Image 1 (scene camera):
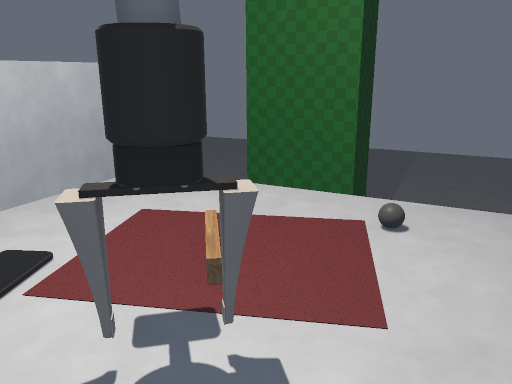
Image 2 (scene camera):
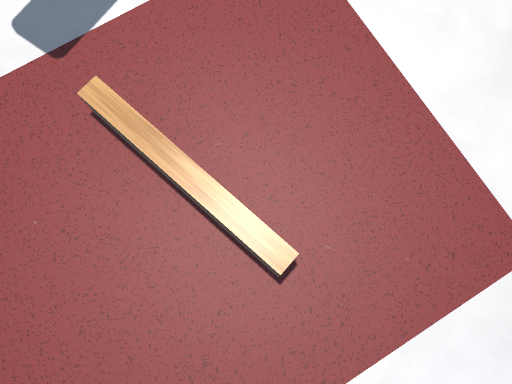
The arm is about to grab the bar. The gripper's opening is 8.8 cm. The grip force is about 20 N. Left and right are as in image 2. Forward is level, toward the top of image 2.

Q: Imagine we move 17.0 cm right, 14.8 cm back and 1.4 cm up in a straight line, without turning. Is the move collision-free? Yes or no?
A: Yes
